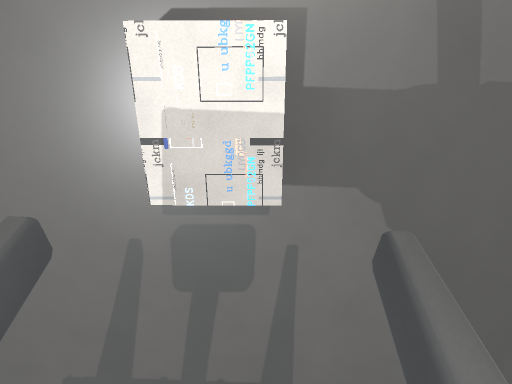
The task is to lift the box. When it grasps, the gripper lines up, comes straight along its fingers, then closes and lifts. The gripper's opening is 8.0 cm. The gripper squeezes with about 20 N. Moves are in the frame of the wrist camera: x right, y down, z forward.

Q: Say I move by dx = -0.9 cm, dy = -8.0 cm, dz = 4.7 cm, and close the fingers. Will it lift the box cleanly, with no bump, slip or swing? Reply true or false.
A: true

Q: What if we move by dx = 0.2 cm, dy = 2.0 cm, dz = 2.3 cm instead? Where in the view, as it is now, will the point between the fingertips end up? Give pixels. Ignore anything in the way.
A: (227, 294)

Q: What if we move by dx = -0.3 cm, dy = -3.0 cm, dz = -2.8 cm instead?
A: (171, 79)
